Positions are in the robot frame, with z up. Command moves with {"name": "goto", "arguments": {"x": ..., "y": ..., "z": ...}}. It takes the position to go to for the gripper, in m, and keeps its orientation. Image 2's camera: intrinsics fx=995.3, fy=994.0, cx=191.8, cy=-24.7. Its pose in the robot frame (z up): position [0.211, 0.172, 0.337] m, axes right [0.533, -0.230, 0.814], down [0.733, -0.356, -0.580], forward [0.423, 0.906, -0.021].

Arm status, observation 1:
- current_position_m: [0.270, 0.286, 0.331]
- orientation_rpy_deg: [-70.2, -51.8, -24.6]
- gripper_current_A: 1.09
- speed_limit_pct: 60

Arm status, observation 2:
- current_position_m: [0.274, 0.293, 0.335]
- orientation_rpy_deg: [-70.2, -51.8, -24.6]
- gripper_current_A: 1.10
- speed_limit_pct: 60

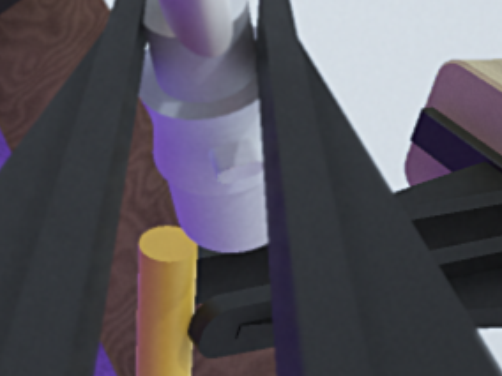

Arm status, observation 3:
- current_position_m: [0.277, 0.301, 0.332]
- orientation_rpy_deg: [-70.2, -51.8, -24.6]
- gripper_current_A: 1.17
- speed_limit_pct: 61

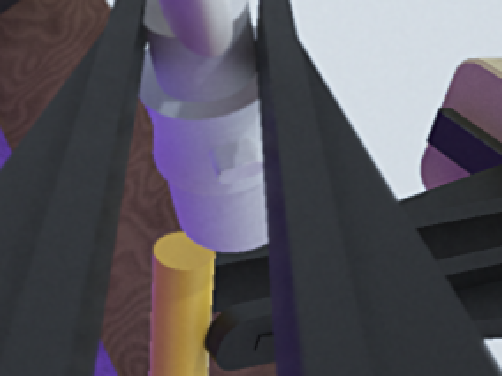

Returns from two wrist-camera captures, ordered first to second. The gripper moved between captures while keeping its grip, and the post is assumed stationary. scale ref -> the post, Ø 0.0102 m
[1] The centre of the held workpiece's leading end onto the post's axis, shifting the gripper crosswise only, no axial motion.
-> {"name": "goto", "arguments": {"x": 0.273, "y": 0.306, "z": 0.326}}
